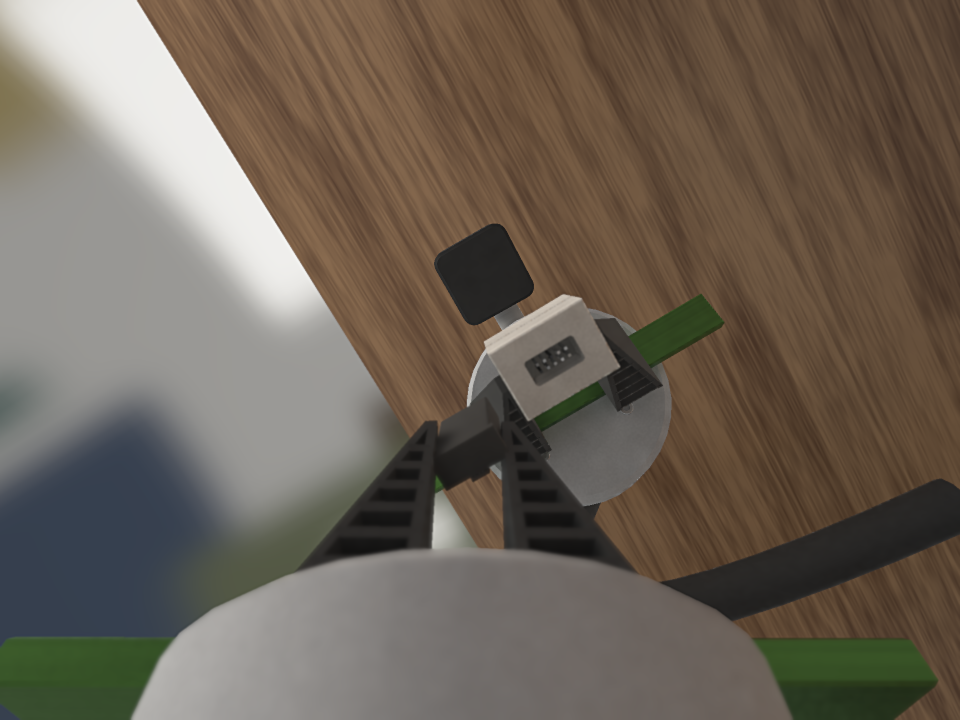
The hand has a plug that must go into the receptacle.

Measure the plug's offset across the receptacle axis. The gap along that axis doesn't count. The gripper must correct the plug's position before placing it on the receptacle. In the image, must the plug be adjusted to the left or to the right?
To the right
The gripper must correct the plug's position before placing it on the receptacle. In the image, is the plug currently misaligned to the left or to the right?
To the left
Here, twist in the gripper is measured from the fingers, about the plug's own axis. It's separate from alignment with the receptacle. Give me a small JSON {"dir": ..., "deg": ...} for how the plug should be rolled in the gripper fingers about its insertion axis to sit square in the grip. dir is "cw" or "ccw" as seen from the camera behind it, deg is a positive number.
{"dir": "cw", "deg": 31}
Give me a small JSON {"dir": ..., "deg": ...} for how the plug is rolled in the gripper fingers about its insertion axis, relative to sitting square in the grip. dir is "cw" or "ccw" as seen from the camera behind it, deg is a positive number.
{"dir": "ccw", "deg": 31}
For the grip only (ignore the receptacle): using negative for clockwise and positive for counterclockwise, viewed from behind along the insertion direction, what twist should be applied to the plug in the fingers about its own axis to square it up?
-31°
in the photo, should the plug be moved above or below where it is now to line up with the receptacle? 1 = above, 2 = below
1
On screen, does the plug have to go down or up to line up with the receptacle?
Up
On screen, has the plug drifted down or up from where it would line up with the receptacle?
Down
